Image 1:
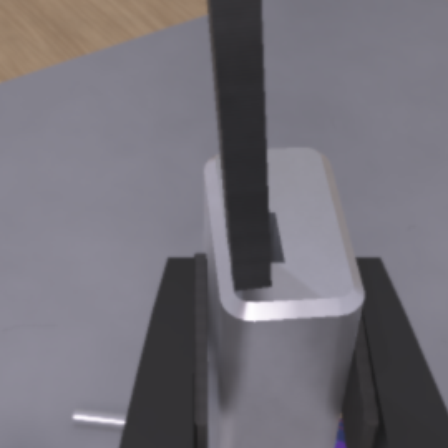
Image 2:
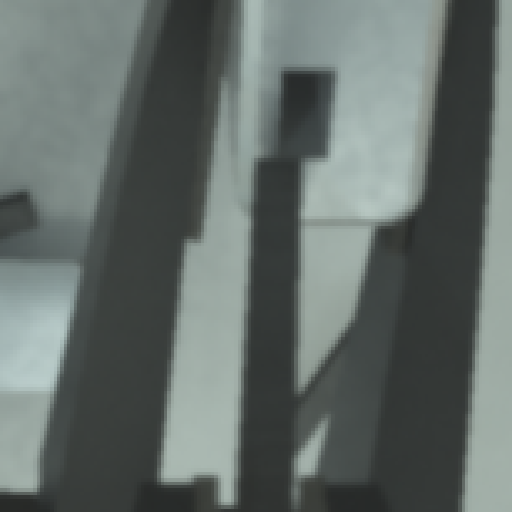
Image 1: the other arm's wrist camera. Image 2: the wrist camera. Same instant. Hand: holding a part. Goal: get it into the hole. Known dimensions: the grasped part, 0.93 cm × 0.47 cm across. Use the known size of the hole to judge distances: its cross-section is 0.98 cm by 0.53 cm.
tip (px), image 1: (248, 263)
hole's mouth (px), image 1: (261, 237)
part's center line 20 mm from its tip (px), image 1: (241, 142)
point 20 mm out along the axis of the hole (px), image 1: (269, 119)
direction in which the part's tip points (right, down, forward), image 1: [0.08, 0.64, 0.77]
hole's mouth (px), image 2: (305, 115)
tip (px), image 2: (275, 199)
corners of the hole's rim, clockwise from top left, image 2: (282, 69), (336, 69), (328, 160), (275, 160)
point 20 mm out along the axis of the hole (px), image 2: (322, 225)
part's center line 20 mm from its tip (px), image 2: (270, 316)
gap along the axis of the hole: 3.0 mm
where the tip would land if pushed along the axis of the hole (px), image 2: (274, 183)
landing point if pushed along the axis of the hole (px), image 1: (247, 279)
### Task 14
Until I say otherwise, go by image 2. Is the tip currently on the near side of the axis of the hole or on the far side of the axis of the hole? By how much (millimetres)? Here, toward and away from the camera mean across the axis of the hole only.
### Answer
7.0 mm to the far side
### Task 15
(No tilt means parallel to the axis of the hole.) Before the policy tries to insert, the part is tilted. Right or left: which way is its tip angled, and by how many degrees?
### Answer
Right, 5 degrees
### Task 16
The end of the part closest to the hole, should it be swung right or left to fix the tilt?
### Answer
It should be swung left.
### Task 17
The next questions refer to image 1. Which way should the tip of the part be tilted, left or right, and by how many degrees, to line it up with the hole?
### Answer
Left, 5 degrees
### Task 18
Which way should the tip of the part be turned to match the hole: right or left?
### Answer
Left
